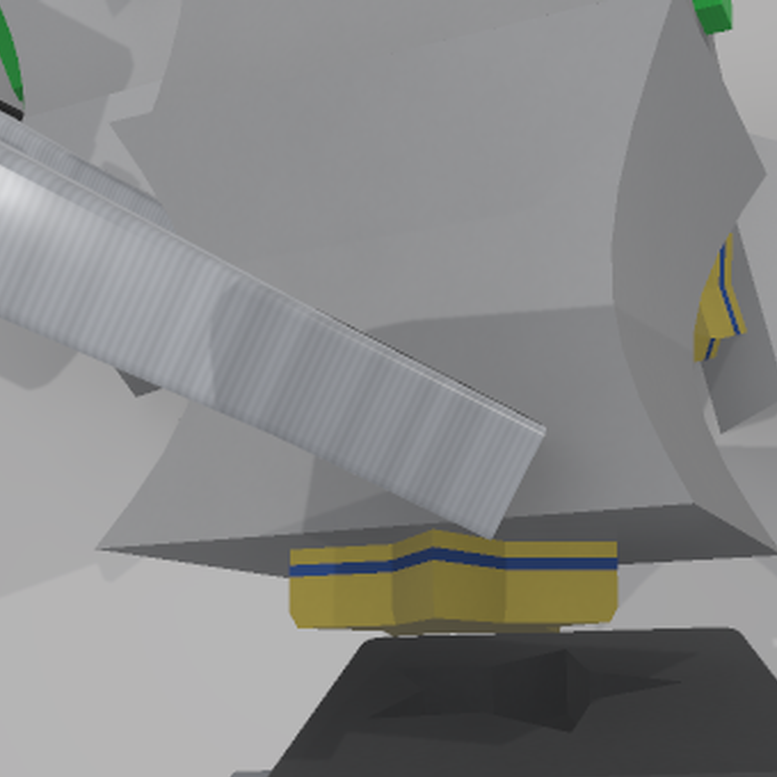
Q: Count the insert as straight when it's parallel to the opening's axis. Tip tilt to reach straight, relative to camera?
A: 15° away from the camera.
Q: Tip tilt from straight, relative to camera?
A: 15° toward the camera.
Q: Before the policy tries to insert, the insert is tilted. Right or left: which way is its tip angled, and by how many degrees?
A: Left, 2 degrees
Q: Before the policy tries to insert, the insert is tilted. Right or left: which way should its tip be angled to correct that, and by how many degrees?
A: Right, 2 degrees
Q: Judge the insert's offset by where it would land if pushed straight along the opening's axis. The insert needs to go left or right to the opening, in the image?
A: Right
